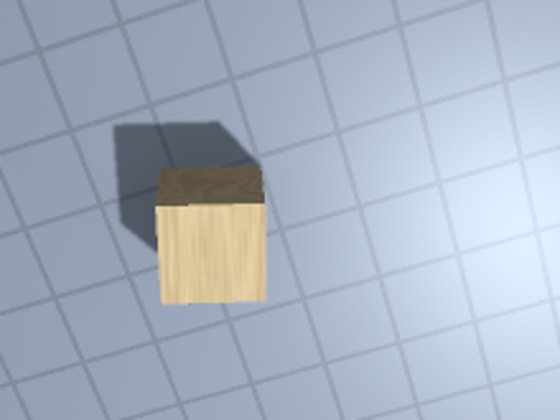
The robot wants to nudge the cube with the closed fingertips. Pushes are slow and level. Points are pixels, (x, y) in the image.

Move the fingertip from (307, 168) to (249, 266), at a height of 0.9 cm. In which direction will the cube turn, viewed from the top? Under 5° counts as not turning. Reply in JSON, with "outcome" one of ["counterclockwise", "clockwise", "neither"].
{"outcome": "clockwise"}
